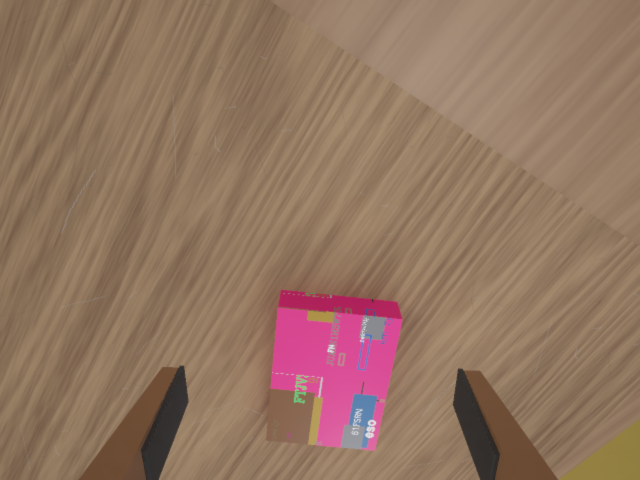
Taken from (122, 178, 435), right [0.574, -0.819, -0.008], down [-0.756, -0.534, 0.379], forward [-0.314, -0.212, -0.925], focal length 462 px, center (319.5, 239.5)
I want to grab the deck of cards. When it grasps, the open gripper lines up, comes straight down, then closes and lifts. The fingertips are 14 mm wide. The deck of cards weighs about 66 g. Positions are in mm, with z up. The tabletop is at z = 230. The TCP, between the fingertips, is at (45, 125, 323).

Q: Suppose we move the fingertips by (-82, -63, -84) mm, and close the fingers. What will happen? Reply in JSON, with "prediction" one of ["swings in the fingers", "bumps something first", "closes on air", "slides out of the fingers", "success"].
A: {"prediction": "success"}

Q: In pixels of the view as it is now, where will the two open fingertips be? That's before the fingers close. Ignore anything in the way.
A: (256, 432) and (402, 434)

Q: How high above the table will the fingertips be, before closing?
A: 8 mm

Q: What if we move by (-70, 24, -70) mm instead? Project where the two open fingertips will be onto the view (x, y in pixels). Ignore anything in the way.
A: (112, 358) and (281, 360)

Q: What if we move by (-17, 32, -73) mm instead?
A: (150, 265) and (332, 267)
